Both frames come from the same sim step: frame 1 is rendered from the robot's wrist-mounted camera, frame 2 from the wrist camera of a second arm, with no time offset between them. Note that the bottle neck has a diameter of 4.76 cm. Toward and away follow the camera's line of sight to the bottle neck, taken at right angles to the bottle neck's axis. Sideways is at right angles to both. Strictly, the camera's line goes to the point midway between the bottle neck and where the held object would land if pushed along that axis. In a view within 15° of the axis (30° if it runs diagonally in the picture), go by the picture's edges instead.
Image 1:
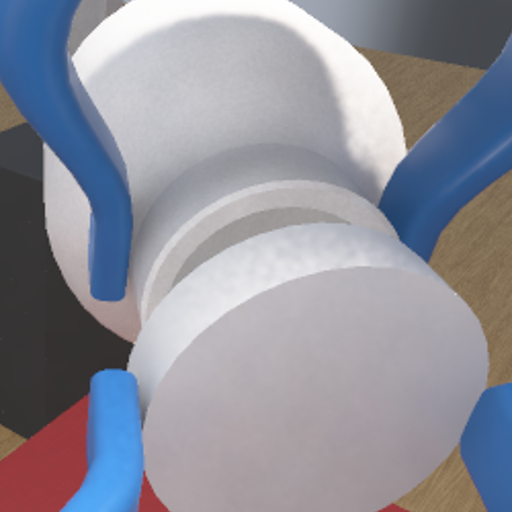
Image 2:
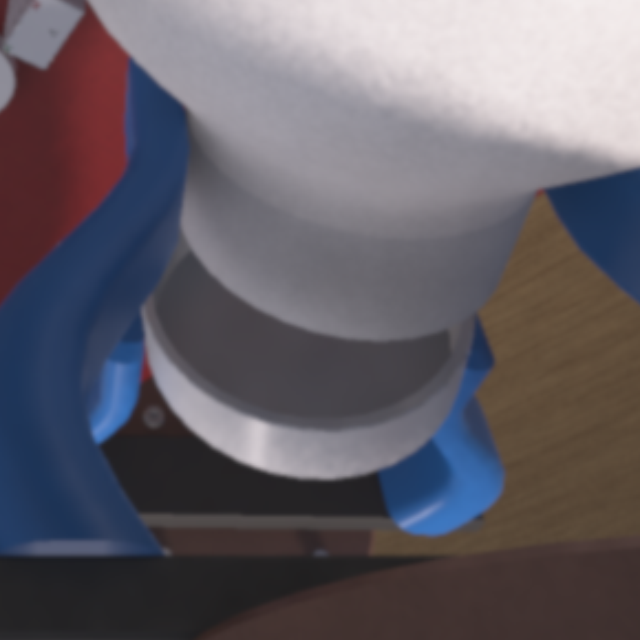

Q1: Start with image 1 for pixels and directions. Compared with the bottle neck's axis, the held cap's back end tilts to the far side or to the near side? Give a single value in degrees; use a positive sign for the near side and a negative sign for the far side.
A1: -5

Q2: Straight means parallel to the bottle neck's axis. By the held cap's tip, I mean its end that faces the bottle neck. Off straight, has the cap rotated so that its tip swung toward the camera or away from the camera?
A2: Toward the camera

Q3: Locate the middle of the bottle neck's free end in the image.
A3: [273, 309]

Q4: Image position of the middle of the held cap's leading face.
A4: [283, 370]

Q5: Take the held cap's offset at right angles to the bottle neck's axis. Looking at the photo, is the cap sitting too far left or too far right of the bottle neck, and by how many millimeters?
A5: Too far left, 2.8 mm

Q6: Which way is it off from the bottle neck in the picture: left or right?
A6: Left

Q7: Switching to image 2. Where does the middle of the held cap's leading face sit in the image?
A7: [300, 281]

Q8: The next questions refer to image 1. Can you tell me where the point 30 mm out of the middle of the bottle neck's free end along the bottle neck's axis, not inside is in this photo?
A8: [322, 409]

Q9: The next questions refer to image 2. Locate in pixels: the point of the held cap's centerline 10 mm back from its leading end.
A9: [298, 318]

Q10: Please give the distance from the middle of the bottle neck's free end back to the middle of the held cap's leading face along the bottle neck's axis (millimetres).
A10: 16.8 mm

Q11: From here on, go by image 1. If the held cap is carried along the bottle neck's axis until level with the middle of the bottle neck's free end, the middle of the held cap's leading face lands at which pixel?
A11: [259, 318]

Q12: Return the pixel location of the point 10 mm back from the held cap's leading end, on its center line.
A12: [306, 408]

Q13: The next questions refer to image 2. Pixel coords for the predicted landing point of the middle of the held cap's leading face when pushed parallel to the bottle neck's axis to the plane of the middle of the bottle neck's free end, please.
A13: [317, 206]

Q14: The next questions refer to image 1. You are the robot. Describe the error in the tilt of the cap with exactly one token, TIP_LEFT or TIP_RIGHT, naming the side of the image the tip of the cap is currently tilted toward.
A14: TIP_LEFT

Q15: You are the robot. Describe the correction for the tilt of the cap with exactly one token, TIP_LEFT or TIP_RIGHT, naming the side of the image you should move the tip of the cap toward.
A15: TIP_RIGHT

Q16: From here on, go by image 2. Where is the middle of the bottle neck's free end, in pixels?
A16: [334, 215]

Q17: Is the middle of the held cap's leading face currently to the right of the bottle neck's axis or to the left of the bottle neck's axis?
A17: Left

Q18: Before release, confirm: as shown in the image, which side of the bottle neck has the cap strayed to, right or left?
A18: Left
